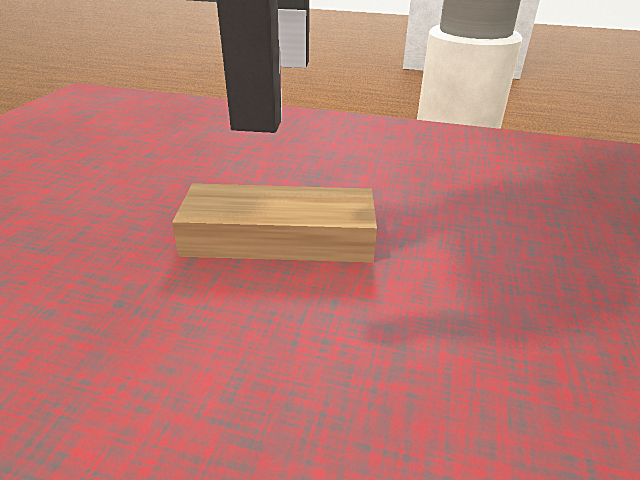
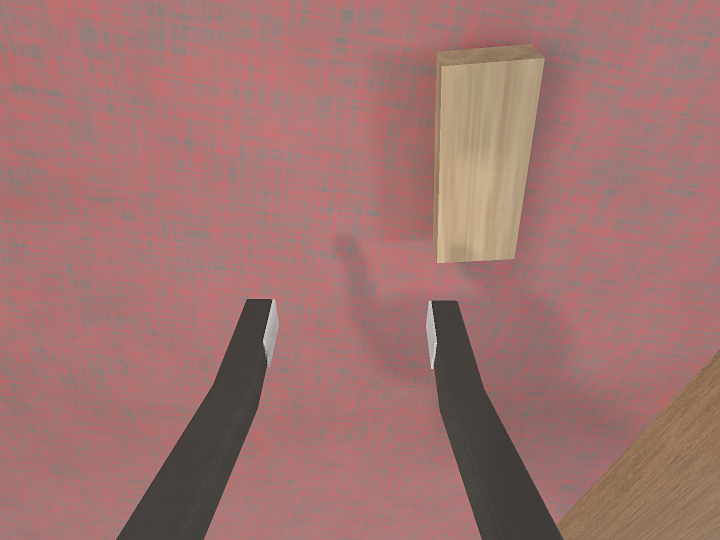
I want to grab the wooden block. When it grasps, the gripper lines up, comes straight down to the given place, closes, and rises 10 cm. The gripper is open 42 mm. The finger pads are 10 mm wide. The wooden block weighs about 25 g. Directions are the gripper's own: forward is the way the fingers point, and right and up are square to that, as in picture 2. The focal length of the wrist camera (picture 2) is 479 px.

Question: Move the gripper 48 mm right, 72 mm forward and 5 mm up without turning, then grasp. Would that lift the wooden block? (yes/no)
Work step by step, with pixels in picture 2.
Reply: Open fingertips: (425, 174) and (534, 175)
Their height above the table: 7 mm
Way in: clear.
The fingers overlap it by 10 mm from their tips.
Width at the pads: 32 mm
Once gripped, the pads press on it about 5° from head-on.
Weight: about 25 g
Center of mass: (479, 165), 5 mm horizontally from the middle of where it's gripped
The pads can hold that.
Answer: yes

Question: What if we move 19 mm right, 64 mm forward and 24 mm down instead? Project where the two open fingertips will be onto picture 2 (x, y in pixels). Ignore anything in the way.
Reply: (353, 245) and (455, 245)
